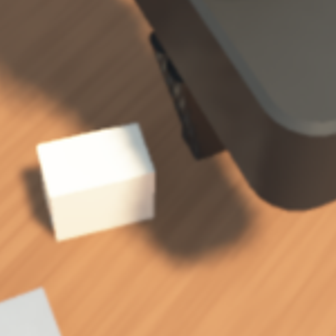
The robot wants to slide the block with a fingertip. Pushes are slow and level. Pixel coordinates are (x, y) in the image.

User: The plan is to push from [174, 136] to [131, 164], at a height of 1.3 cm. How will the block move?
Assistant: It slides along with almost no turn.
